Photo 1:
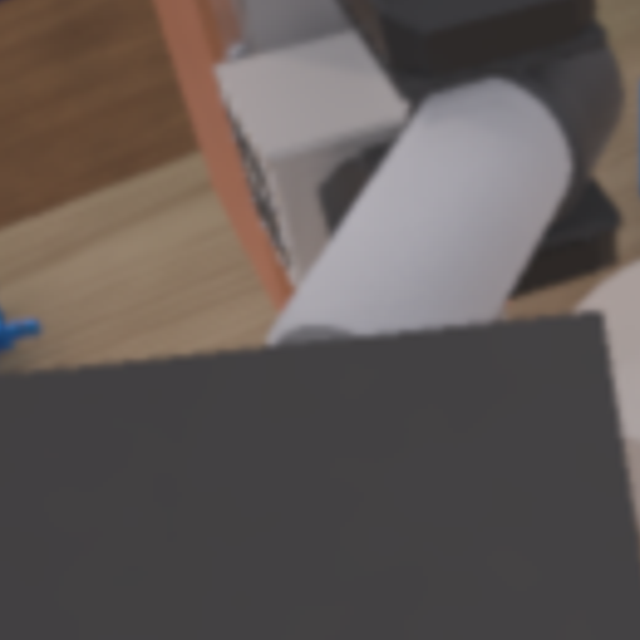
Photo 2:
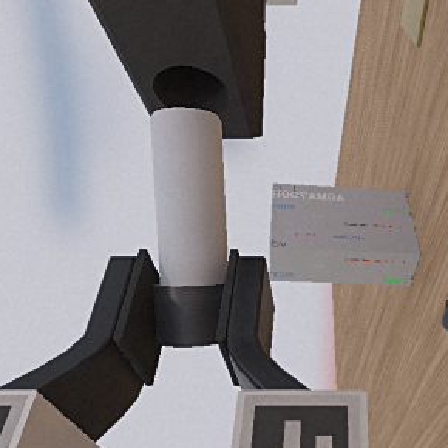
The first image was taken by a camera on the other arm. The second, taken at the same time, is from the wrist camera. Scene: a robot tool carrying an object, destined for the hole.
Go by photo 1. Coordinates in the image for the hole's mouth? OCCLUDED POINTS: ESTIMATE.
(374, 453)
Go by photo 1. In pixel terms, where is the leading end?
(346, 392)
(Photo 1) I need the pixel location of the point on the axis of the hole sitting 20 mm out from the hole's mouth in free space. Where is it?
(368, 267)
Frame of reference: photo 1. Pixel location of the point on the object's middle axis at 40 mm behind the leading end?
(536, 82)
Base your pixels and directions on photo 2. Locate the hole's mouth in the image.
(192, 93)
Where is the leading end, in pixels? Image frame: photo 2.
(186, 116)
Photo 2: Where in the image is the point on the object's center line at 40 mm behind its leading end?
(198, 336)
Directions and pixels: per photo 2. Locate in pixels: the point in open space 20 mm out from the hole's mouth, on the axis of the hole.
(183, 189)
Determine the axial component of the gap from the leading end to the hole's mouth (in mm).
6.3 mm
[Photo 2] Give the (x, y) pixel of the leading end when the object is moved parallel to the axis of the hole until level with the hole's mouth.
(188, 86)
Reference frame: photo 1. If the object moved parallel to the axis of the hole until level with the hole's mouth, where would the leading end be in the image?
(348, 454)
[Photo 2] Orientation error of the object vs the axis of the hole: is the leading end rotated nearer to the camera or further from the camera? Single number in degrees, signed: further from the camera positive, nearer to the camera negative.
-22
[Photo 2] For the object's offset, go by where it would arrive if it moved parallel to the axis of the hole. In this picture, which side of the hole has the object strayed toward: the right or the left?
It has strayed toward the left.
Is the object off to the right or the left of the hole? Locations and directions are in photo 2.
It's off to the left.
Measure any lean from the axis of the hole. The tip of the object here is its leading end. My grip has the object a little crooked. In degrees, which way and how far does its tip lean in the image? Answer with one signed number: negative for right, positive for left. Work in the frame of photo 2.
8°
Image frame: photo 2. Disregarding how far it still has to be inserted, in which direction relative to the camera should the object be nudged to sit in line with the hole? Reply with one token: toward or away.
away
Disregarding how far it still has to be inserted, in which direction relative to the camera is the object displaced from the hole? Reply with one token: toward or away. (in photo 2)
toward
